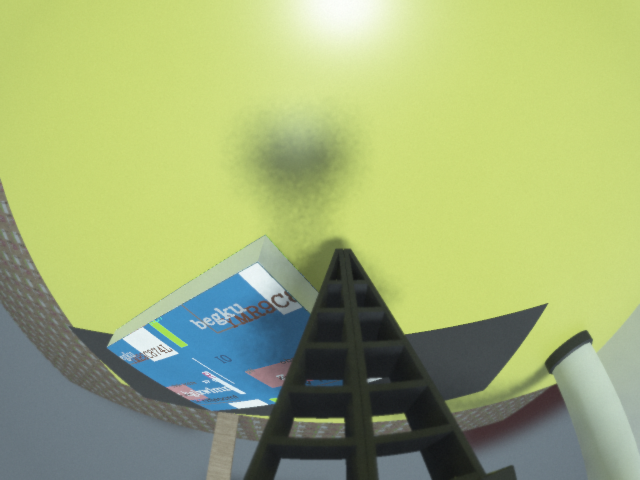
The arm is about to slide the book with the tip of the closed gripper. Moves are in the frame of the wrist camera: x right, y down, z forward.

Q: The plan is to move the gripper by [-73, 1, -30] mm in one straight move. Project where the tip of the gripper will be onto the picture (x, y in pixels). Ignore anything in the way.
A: [168, 266]

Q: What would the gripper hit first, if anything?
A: Nothing
